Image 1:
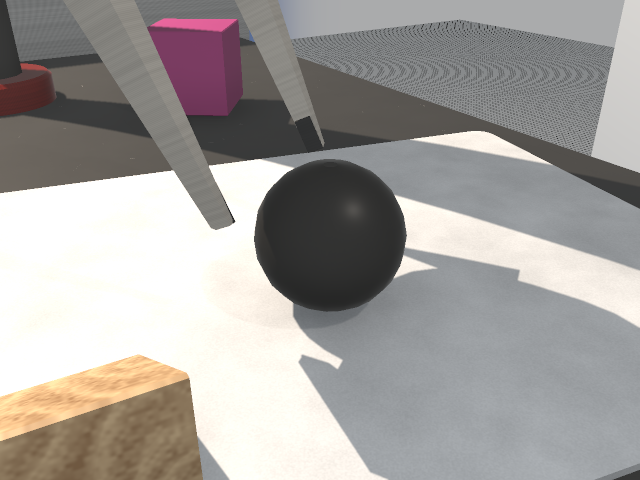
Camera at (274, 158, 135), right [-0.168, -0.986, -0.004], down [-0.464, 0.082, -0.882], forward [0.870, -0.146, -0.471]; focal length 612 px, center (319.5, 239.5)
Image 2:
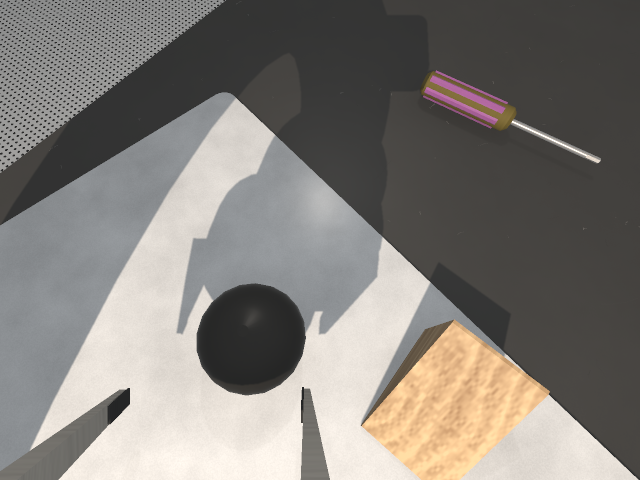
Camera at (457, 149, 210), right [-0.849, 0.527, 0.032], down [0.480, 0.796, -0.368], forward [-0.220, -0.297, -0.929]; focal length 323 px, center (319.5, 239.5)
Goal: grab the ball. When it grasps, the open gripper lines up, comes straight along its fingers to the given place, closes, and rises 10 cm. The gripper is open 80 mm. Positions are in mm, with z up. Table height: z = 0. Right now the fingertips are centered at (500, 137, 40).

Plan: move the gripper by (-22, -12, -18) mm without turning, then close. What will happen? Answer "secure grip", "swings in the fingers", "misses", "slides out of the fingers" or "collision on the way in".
secure grip

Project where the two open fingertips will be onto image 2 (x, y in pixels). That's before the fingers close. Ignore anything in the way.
(179, 348) and (325, 348)
